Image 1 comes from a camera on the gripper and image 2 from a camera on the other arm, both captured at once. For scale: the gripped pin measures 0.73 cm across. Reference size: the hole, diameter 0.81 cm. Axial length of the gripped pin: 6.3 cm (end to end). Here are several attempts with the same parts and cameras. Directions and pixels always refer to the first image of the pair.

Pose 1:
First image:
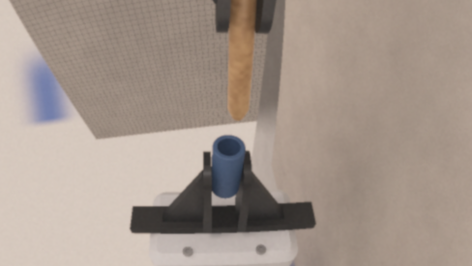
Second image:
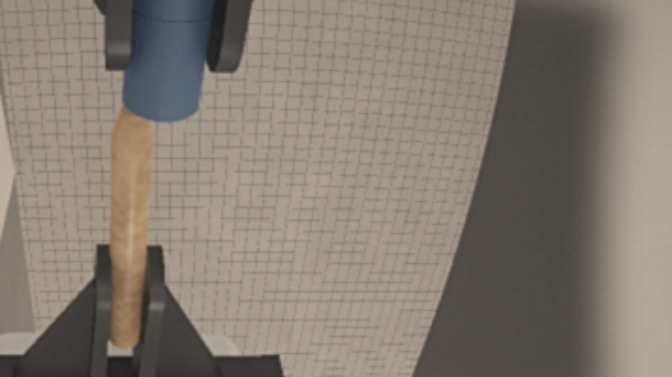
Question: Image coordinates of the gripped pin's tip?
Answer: (237, 116)

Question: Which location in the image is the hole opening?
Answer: (229, 146)

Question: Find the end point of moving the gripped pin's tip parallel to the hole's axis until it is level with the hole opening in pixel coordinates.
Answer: (236, 129)

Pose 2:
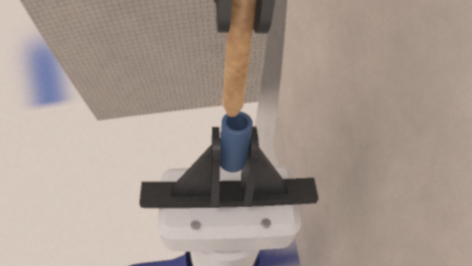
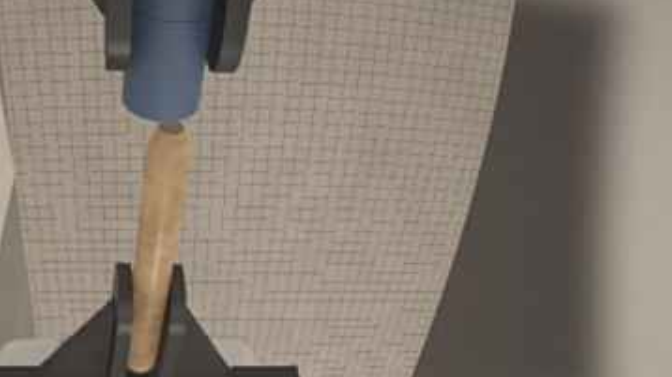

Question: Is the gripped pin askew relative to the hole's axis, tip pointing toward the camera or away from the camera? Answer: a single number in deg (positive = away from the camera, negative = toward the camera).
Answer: 0

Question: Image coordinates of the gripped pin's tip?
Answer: (232, 112)

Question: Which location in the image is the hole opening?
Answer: (237, 121)

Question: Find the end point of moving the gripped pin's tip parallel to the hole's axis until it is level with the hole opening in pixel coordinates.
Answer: (231, 121)

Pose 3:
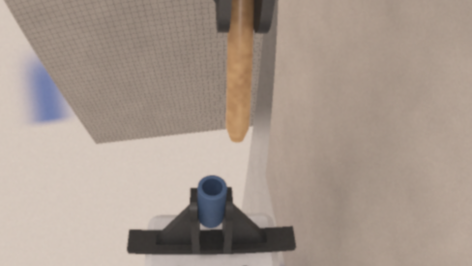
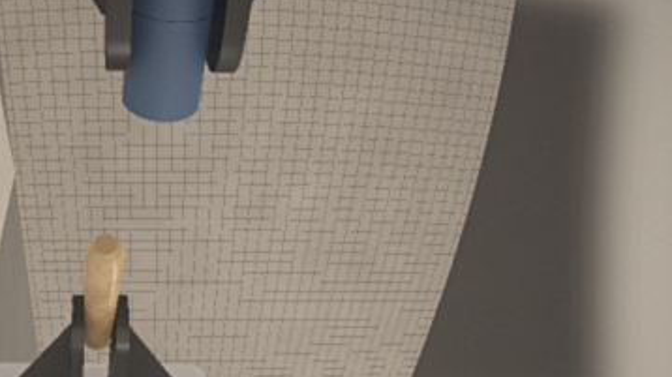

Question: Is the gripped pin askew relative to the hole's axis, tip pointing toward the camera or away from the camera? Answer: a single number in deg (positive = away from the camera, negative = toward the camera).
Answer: -21

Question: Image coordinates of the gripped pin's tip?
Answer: (236, 139)

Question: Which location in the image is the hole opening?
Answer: (212, 186)

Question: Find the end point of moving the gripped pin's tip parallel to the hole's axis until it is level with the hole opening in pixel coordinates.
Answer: (230, 189)

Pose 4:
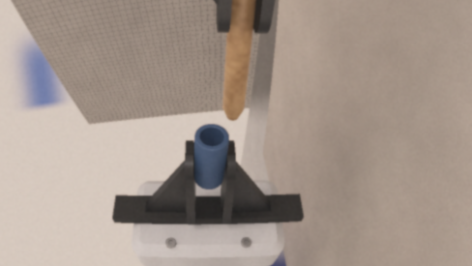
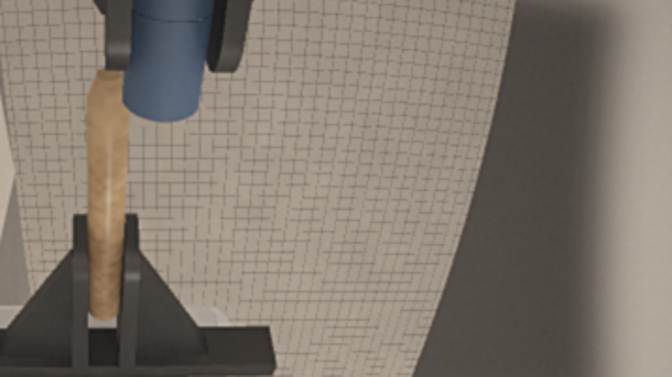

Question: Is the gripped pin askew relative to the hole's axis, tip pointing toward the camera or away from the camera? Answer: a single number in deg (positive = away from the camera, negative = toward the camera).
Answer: -2

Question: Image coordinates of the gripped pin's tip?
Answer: (232, 116)

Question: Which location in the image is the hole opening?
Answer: (212, 135)

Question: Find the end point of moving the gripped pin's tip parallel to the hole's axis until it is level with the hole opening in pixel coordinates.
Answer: (232, 117)

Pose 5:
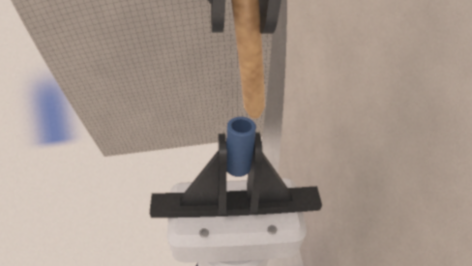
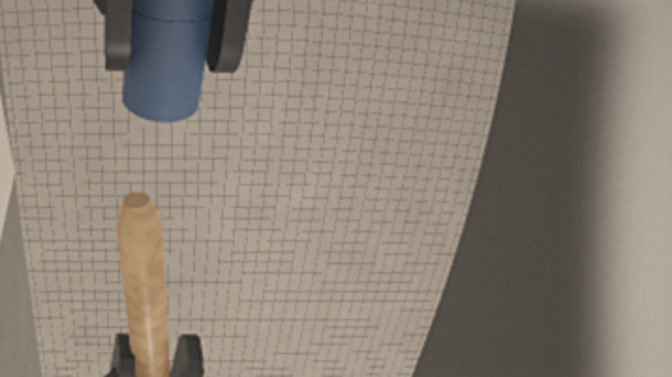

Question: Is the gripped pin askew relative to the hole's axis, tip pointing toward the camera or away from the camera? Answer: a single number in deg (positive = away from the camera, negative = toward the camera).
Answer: 6

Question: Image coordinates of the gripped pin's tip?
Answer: (255, 114)

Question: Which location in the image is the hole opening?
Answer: (241, 125)

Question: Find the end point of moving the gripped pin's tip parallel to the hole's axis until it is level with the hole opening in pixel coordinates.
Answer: (252, 139)
